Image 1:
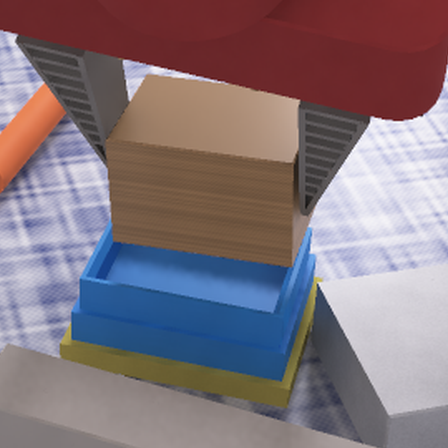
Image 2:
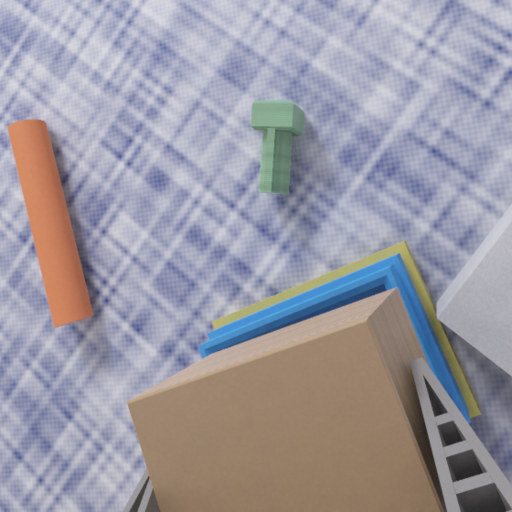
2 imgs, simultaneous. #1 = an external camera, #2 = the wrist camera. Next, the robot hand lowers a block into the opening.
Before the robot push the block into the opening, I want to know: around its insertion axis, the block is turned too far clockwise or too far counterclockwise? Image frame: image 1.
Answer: Too far clockwise
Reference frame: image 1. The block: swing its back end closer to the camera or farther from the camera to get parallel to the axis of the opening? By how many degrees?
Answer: 1° closer
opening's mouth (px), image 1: [199, 252]
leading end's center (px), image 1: [218, 218]
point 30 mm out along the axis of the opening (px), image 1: [204, 171]
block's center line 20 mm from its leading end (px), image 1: [217, 162]
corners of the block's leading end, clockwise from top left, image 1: [153, 173], [318, 196], [290, 267], [115, 241]
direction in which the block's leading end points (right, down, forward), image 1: [0.00, 0.81, 0.59]
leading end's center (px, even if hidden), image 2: [326, 396]
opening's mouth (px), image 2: [321, 387]
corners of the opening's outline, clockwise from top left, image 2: [212, 353], [383, 284], [443, 425], [260, 487]
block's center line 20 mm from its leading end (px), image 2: [300, 429]
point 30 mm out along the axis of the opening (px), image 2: [290, 431]
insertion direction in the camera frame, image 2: [0.24, 0.07, 0.97]
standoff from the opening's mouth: 13.7 mm
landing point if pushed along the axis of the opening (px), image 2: [337, 379]
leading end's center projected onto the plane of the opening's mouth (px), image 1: [216, 254]
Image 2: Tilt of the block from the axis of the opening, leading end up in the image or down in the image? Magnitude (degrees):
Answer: 2° up
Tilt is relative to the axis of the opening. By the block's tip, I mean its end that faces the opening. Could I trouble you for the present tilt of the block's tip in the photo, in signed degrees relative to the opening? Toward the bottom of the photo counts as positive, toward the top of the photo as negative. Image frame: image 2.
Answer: -2°
